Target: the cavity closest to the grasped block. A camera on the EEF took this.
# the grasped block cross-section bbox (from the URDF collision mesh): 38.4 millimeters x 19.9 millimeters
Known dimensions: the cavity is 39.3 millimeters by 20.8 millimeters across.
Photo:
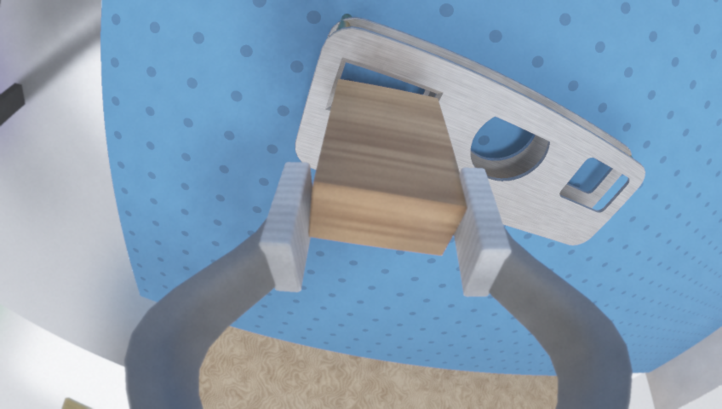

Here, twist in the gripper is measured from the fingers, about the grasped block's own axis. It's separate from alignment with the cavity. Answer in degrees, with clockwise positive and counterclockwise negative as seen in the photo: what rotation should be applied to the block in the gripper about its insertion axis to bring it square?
-10°
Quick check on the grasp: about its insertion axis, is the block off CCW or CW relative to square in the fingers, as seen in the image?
CW
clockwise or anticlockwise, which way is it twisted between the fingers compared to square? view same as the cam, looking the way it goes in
clockwise
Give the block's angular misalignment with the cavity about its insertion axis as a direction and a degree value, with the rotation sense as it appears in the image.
anticlockwise 9 deg
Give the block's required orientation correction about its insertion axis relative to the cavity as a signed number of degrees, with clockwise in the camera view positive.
9°
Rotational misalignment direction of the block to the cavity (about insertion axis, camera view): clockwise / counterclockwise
counterclockwise
